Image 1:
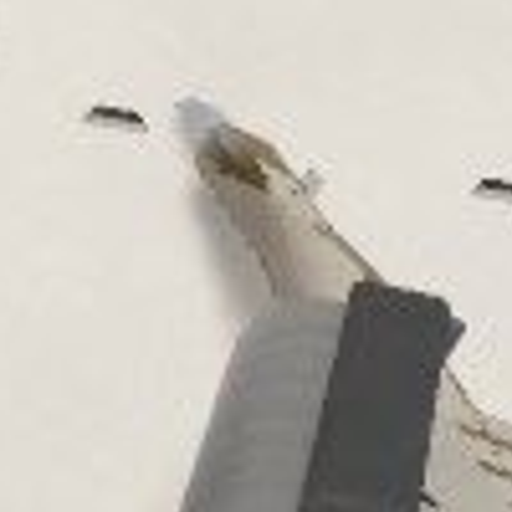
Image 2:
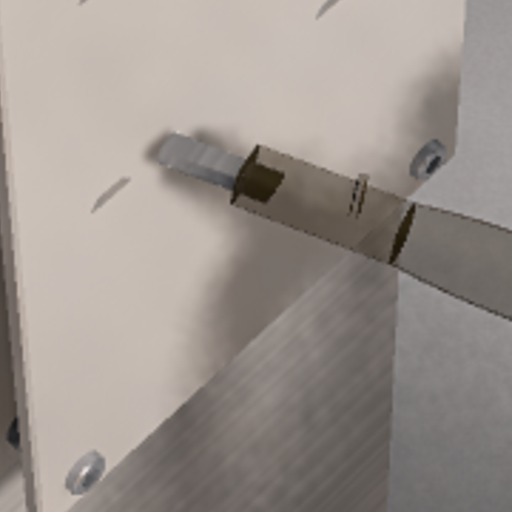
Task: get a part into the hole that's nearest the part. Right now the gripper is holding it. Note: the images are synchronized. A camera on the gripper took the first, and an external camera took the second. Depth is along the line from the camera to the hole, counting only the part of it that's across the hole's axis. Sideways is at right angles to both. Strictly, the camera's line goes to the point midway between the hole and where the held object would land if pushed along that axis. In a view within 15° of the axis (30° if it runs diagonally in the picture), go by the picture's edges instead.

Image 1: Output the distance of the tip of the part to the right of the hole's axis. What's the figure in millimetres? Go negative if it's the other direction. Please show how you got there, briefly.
Leading end at (201, 109), hole at (116, 118)
Gap along the axis ≈ 1.1 mm
Pushed straight in, it lands at (202, 103)
Its miss has a component of 83.9 px to the right
Scale that way ≈ 13.97 px/mm
Offset = 83.9 / 13.97 = 6.0 mm
Final answer: 6.0
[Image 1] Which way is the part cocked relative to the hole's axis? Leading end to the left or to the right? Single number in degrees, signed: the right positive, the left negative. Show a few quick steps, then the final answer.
Leading end at (201, 109)
50 mm back along its center line: (456, 474)
If it were straight, that would be at (175, 432)
The difference has a component of 287.0 px to the right
At about 16.9 px/mm, that's 287.0 / 16.9 = 17.0 mm
Its back end leans asin(17.0 / 50) = 20° that way, so its leading end points to the left
Final answer: -20
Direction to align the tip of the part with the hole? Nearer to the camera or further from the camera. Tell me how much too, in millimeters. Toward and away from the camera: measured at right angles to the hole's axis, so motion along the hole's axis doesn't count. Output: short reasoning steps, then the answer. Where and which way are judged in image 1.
Image 1: leading end at (201, 109), hole at (116, 118)
Image 2: leading end at (165, 144), hole at (110, 193)
Let g be the gap along the axis, d the offset away from image 1's camera, and s the offset to the right in image 1
s ≈ 6.0 mm
In image 1 it looks -1.6 mm out along the axis: 0.38 g + 0.92 d - 0.03 s = -1.6
In image 2 it looks 1.1 mm out along the axis: 0.91 g + 0.38 d + 0.13 s = 1.1
Solving: g = 1.2 mm, d = -2.0 mm
Final answer: further, 2.0 mm
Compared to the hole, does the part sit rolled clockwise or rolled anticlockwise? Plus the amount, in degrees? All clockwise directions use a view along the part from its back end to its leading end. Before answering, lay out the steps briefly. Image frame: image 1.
Across its leading end, its midline runs from (197, 116) to (205, 103)
Matched to the hole, that would run from (200, 116) to (203, 102)
So it's rolled about 20° clockwise
Final answer: clockwise, 20 deg
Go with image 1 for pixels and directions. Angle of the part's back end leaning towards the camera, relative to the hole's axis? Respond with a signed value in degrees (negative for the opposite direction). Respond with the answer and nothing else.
-3
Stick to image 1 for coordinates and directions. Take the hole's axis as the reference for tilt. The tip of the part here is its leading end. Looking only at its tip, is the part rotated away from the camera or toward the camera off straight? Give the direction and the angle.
Toward the camera, 3°
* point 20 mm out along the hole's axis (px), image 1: (100, 232)
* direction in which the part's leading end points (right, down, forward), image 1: [-0.37, -0.52, 0.77]
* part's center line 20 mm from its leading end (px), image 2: (375, 223)
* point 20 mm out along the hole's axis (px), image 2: (274, 328)
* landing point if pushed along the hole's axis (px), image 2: (156, 137)
